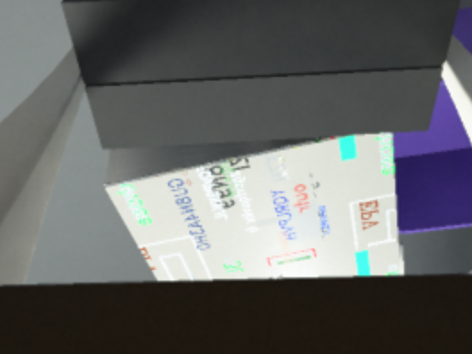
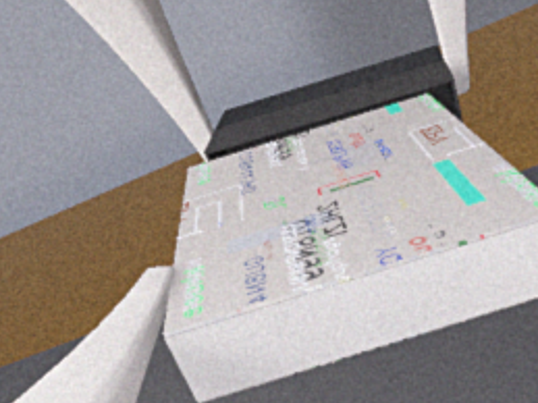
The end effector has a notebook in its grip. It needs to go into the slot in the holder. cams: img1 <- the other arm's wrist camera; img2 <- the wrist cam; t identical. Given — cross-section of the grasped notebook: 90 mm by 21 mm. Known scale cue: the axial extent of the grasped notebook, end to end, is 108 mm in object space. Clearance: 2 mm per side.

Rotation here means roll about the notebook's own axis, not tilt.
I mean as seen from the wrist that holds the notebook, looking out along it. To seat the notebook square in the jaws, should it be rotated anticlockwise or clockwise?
Clockwise
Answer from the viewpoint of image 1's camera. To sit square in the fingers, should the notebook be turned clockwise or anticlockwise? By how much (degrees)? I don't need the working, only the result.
Anticlockwise, 13 degrees
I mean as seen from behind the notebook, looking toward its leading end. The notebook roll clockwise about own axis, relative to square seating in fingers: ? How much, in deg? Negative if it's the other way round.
-13
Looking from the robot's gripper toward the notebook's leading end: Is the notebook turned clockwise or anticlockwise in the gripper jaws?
Anticlockwise
